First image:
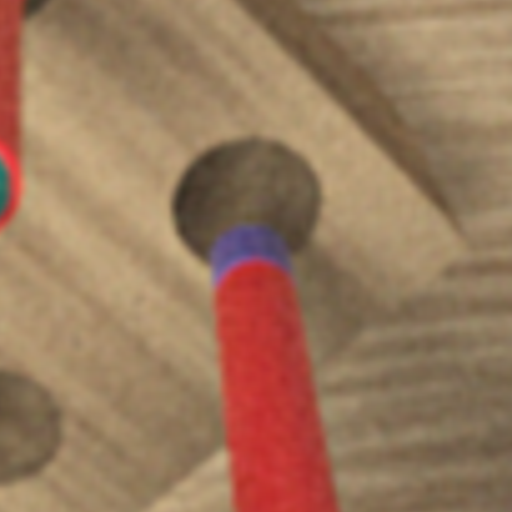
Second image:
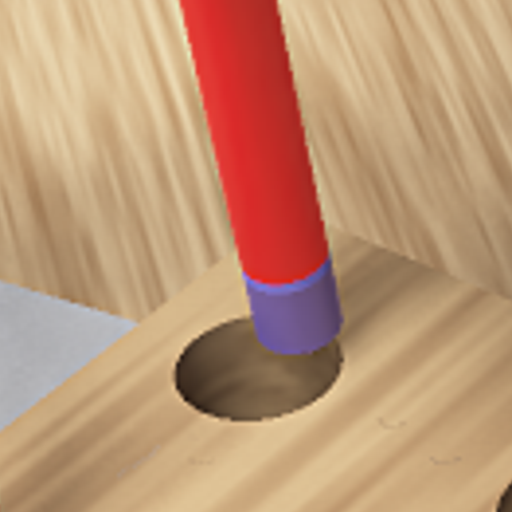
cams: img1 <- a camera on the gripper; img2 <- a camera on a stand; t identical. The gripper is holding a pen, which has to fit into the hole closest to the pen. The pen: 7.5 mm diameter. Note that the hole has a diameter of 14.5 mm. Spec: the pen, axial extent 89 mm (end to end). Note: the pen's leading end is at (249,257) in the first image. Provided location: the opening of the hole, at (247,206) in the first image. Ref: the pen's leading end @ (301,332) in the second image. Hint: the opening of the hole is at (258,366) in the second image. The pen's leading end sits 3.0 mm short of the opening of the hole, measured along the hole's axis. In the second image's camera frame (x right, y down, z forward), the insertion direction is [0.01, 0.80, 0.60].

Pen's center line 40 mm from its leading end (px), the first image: (281,479)
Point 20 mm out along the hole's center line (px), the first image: (275,307)
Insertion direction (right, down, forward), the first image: [-0.13, -0.61, 0.78]
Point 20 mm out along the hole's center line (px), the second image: (230,177)
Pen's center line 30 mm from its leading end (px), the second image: (240,56)
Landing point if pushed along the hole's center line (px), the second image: (305,359)
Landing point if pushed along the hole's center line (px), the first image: (245,243)

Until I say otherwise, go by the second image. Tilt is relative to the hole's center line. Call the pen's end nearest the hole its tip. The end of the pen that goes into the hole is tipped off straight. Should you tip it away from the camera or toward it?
toward

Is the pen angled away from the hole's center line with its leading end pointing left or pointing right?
Right

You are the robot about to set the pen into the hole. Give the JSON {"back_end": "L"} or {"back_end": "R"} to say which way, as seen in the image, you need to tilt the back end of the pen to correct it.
{"back_end": "R"}

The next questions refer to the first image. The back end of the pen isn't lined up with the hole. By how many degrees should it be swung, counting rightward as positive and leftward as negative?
+3°

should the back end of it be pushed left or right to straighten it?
right

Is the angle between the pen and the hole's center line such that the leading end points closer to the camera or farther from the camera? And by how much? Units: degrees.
Farther, 4°
